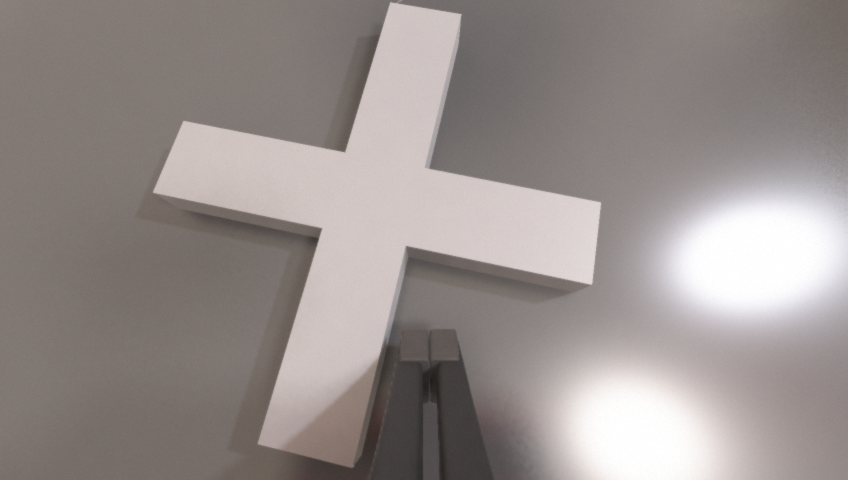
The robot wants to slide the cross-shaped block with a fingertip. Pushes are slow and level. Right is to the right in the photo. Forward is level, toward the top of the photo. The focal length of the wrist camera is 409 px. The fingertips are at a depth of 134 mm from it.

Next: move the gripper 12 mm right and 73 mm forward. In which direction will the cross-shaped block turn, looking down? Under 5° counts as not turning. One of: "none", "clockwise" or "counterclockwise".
counterclockwise
